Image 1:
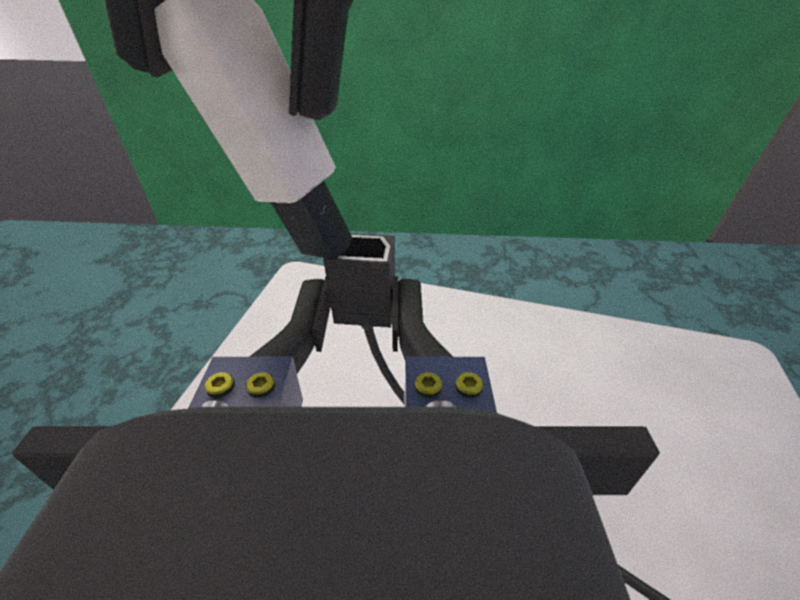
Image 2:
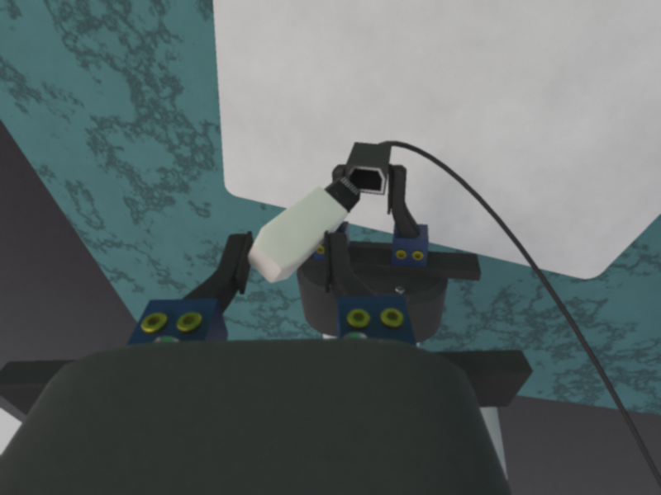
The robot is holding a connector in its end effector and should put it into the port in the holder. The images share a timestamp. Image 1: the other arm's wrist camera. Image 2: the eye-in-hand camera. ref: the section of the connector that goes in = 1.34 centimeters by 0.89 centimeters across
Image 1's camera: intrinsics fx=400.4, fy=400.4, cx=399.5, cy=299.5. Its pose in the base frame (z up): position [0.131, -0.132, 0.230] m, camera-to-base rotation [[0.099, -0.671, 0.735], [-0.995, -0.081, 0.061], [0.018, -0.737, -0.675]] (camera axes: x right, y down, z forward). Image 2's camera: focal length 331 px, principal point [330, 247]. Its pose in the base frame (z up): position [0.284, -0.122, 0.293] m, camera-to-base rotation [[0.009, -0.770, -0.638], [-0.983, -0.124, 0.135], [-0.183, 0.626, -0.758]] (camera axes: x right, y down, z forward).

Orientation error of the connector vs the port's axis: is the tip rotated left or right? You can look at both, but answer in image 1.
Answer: right

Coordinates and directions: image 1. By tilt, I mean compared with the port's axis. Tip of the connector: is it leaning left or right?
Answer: Right.
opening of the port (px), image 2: [365, 179]
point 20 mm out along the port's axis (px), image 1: [354, 176]
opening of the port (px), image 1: [360, 247]

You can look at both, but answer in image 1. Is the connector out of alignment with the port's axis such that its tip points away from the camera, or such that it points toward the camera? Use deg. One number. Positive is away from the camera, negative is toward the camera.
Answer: -5
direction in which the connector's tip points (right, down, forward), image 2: [0.52, -0.54, 0.66]
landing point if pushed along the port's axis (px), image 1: [330, 255]
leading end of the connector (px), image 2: [347, 190]
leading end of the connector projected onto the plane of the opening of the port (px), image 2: [348, 187]
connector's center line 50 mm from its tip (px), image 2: [273, 255]

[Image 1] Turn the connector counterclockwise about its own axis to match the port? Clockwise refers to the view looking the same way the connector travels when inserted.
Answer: yes

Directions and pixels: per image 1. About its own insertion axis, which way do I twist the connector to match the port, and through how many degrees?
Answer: Counterclockwise, through 30 degrees.
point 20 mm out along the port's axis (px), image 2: [358, 204]
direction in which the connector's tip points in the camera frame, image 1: [0.33, 0.72, 0.61]

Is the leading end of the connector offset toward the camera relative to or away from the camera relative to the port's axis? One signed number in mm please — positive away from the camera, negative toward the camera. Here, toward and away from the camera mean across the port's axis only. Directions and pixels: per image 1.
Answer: -2

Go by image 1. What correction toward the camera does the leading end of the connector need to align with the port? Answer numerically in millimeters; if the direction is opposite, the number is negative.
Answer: -2
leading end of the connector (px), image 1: [329, 246]
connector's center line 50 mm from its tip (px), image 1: [207, 24]
